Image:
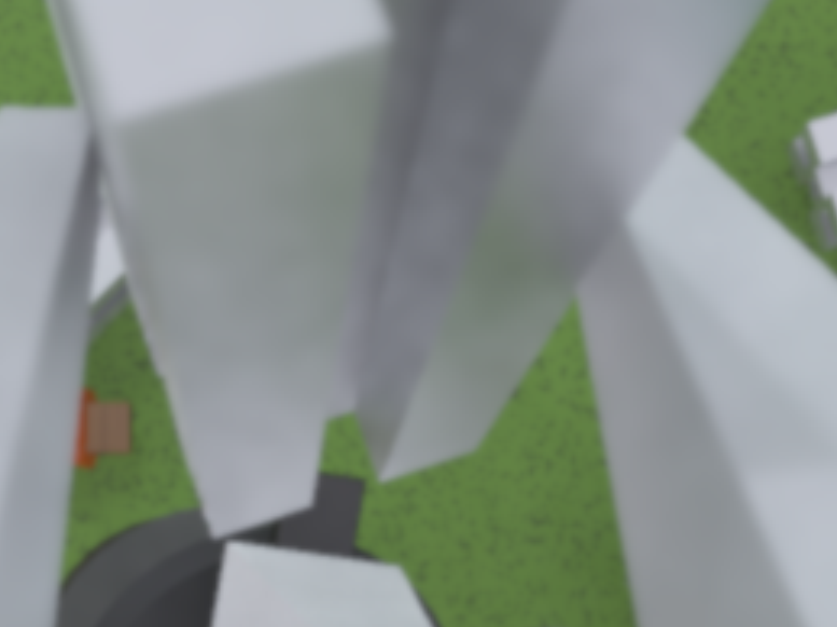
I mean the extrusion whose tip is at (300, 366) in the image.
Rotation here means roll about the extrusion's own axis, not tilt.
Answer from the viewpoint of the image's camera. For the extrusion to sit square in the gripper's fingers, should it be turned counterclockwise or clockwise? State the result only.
clockwise
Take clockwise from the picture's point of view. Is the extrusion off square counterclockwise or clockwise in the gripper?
counterclockwise
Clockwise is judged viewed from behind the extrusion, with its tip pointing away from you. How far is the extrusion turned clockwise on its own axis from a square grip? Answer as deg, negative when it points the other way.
-19
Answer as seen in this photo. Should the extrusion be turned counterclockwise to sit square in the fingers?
no
